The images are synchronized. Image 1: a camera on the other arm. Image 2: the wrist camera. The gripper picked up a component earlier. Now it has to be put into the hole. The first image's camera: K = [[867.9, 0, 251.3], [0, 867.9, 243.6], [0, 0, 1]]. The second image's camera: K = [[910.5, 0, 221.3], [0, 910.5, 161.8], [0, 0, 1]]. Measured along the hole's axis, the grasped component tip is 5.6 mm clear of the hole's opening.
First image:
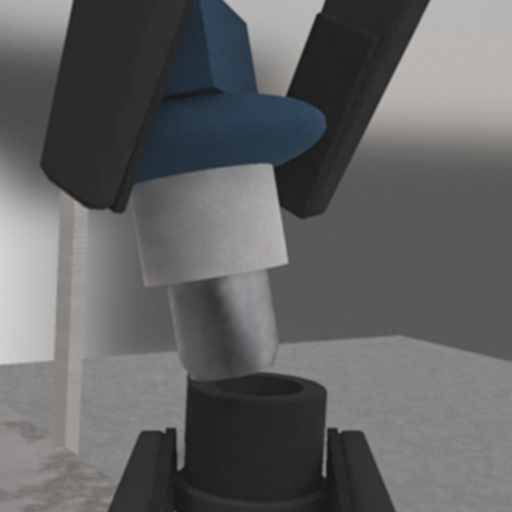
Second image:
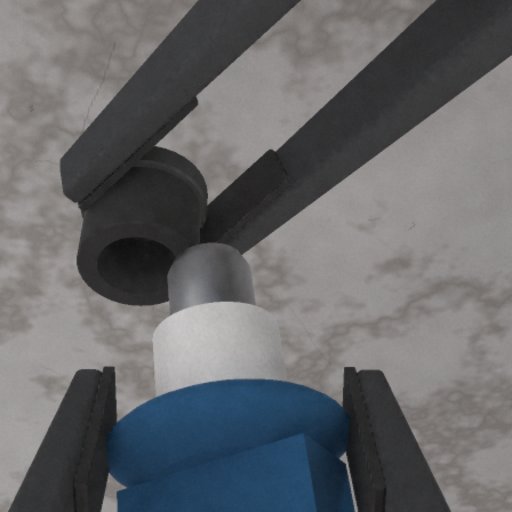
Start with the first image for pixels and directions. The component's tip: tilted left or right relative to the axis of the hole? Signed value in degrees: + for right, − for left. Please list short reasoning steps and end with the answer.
Tip at [232, 371]
50 mm back along its center line: [184, 79]
If it were straight, that would be at [248, 73]
The difference has a component of 64.1 px left
At about 5.97 px/mm, that's 64.1 / 5.97 = 10.7 mm
Its tail end leans asin(10.7 / 50) = 12° that way, so its tip points right
Answer: 12

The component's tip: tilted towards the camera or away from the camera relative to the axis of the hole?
towards

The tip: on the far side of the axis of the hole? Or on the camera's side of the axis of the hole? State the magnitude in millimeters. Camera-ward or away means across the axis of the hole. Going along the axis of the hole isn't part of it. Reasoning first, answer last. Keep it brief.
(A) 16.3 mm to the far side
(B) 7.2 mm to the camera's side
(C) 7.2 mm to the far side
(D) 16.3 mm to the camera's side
The first image: tip at [232, 371], hole at [257, 384]
The second image: tip at [207, 262], hole at [137, 266]
Let g be the gap along the axis, d the offset away from the first image's camera, and s the offset to the right in the first image
s ≈ -4.6 mm
In the first image it looks 2.0 mm out along the axis: 0.98 g + 0.21 d = 2.0
In the second image it looks 14.2 mm across the axis (right is positive): -0.66 d - 0.75 s = 14.2
Solving: g = 5.5 mm, d = -16.3 mm
Answer: D
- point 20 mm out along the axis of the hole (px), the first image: [263, 279]
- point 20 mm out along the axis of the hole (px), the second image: [129, 339]
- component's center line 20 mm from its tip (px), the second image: [217, 350]
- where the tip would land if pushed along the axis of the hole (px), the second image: [208, 243]
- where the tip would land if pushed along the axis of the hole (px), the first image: [230, 403]
